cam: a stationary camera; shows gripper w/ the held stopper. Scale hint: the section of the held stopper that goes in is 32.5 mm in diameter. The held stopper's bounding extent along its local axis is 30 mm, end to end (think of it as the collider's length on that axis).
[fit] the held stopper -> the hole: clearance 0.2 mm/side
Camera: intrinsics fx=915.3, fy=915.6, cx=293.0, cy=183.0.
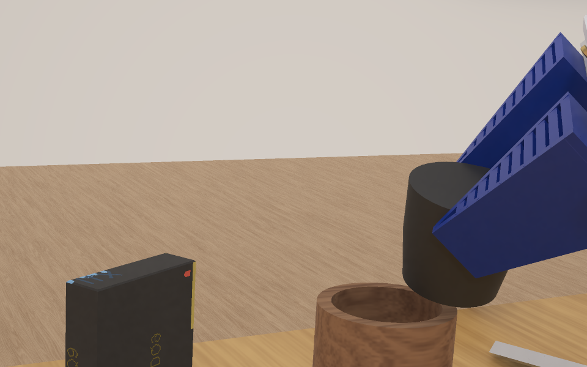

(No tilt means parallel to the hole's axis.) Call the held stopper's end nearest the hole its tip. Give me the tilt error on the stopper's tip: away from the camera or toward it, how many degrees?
Away from the camera, 13°

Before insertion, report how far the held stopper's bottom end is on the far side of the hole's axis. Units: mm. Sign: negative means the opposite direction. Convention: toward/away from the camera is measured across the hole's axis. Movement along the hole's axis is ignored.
-0.6

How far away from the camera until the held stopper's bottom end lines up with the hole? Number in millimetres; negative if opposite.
+0.6
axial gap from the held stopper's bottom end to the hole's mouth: 9.0 mm
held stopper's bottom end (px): (449, 281)
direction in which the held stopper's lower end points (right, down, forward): [-0.12, 0.90, 0.42]
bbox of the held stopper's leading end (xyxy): [402, 256, 497, 307]
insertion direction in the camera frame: [-0.06, 0.98, 0.19]

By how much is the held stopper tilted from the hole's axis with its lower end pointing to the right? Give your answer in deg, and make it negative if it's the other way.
-6
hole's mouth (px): (386, 303)
